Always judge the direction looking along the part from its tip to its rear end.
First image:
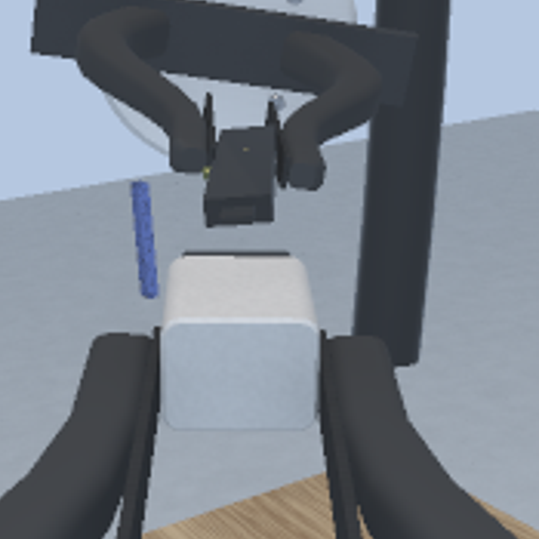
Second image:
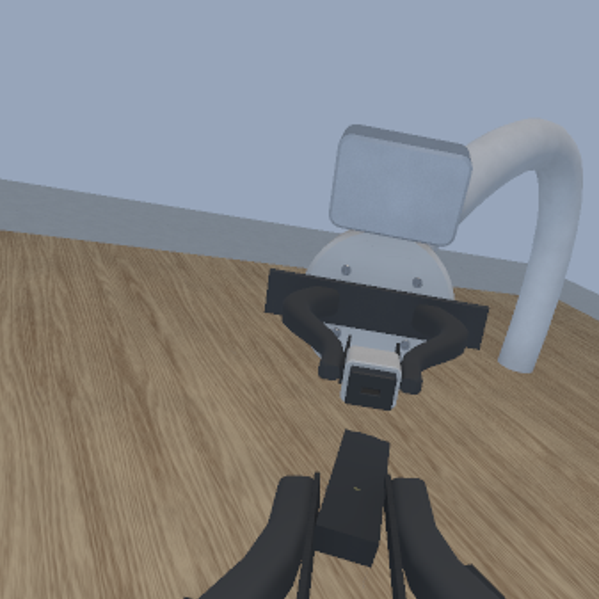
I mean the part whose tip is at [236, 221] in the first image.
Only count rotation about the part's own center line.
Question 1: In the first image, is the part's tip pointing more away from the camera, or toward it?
toward

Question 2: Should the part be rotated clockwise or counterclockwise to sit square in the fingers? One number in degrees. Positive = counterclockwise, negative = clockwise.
-15
